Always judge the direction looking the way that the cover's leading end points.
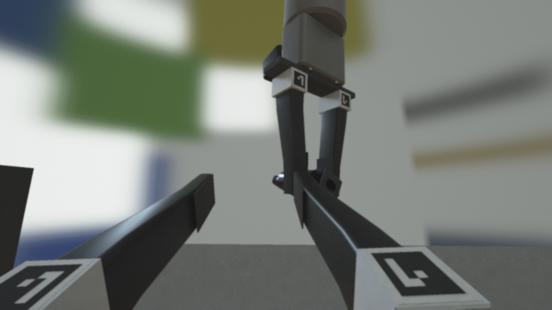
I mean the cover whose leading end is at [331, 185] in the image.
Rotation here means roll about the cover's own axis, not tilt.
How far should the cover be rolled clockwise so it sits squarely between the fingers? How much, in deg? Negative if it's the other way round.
25
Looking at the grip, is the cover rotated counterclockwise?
Yes
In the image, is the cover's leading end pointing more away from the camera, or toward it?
Toward
